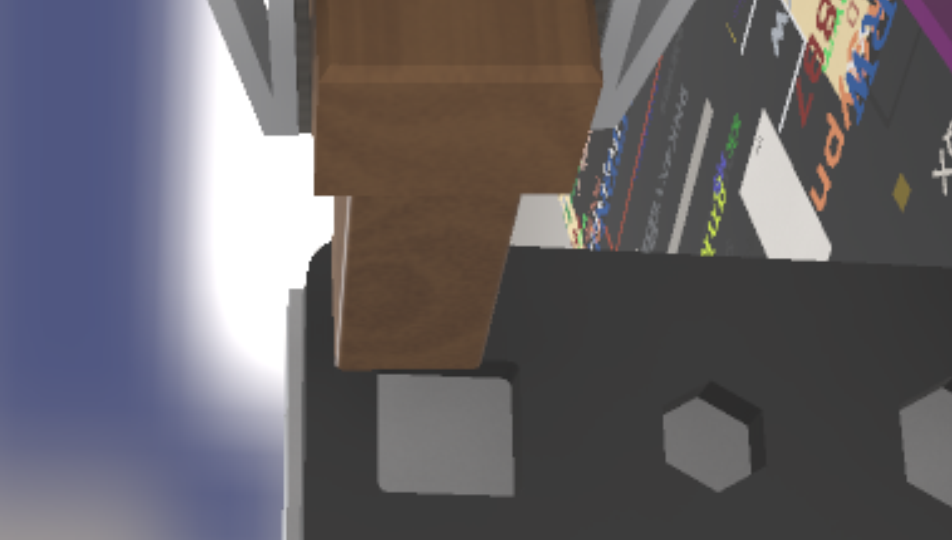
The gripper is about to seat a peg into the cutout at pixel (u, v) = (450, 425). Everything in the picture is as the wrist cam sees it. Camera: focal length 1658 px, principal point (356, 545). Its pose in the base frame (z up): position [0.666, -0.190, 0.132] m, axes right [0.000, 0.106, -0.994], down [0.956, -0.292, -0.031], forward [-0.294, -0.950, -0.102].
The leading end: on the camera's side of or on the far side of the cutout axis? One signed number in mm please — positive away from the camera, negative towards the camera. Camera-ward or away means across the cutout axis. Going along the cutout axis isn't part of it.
+9.7
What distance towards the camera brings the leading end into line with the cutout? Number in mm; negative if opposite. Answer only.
+9.7
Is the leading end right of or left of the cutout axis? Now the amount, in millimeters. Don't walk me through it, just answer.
9.6 mm left
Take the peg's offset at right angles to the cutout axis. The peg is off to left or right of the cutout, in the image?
Left
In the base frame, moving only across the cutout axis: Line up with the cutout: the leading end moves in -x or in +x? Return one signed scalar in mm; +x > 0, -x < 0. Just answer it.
+12.3
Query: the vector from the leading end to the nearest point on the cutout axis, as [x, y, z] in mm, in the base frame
[12.3, 0.0, -5.8]
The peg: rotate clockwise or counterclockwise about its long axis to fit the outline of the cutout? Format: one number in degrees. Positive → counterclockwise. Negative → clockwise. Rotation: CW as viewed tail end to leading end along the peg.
-2
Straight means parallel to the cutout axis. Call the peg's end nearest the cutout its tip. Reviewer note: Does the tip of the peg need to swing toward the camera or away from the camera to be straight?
The tip needs to swing 3° away from the camera.
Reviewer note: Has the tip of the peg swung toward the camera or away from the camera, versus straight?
The tip has swung 3° toward the camera.
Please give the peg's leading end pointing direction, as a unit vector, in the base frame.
[0.08, -0.99, -0.06]
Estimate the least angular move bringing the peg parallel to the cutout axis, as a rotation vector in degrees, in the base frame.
[-4, 0, -5]
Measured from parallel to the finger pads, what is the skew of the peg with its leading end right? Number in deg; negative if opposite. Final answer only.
-2
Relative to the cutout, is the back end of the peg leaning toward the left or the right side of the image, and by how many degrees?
Toward the left side, 5 degrees
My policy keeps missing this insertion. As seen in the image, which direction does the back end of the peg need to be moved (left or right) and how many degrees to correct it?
Right, 5 degrees
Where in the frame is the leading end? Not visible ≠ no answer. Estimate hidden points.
(404, 310)
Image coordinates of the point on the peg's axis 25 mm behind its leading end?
(422, 186)
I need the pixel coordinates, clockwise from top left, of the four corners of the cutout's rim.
(377, 355), (519, 361), (523, 496), (378, 491)
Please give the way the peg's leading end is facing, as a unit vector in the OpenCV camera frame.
[-0.04, 0.37, 0.93]
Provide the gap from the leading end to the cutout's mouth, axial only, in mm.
4.3
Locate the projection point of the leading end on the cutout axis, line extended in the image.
(456, 411)
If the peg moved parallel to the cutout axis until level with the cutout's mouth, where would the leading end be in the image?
(399, 325)
